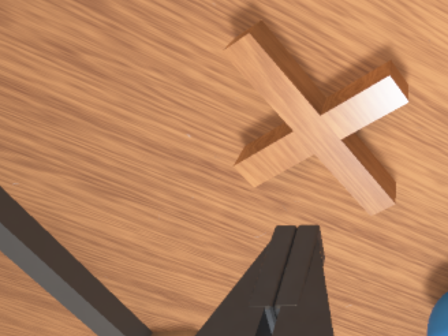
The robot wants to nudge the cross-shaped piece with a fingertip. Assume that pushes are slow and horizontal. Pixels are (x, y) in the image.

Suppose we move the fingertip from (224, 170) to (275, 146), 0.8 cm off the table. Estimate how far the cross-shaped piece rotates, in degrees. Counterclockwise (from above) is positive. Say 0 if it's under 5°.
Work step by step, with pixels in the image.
In the image, it goes mostly right.
The center of mass is at (320, 125).
The push's line passes through the center of mass.
Pushing right, through the center of mass, slides it with almost no turn.
Answer: 0
